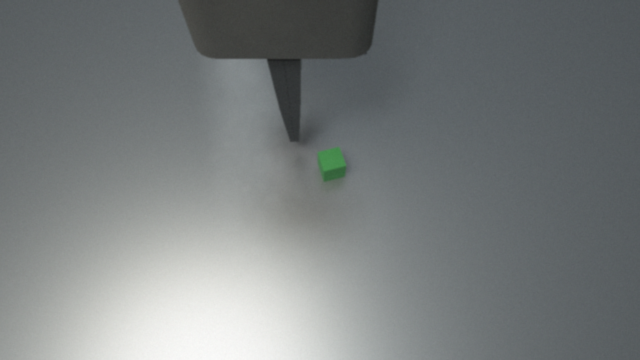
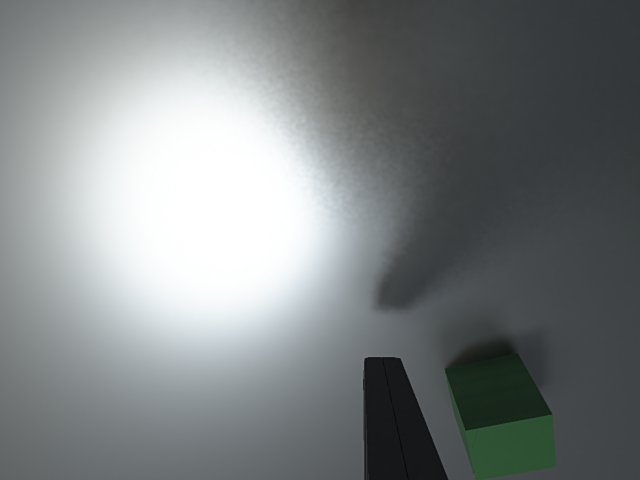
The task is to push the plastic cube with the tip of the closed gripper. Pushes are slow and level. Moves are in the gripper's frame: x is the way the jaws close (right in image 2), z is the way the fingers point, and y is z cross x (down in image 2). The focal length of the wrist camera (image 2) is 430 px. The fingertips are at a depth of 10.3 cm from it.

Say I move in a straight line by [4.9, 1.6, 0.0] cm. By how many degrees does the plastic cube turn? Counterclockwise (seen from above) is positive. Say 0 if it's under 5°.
-30

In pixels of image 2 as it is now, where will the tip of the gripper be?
[568, 409]

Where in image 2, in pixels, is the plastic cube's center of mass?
[497, 415]

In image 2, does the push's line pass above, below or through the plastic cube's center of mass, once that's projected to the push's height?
Above it

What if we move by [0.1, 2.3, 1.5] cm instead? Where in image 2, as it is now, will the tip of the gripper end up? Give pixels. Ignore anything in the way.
[371, 385]
